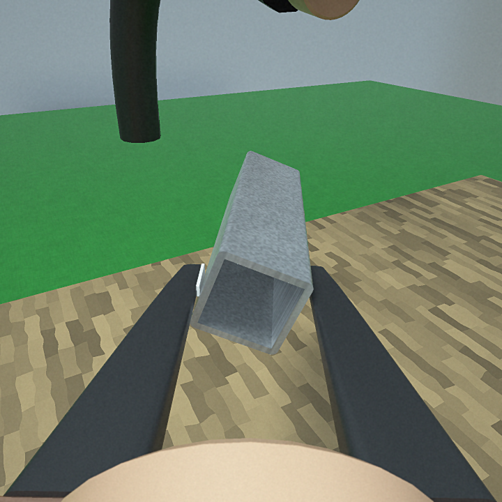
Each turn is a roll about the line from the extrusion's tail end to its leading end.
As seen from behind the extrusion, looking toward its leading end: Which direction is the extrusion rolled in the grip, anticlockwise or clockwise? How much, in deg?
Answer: clockwise, 21°
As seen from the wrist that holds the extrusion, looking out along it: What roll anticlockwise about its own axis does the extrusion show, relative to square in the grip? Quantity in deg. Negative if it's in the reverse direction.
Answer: -21
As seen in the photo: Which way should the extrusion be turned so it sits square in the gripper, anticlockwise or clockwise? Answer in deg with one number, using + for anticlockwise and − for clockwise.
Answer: +21
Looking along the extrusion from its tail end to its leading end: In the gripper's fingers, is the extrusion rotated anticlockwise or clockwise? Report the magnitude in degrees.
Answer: clockwise, 21°
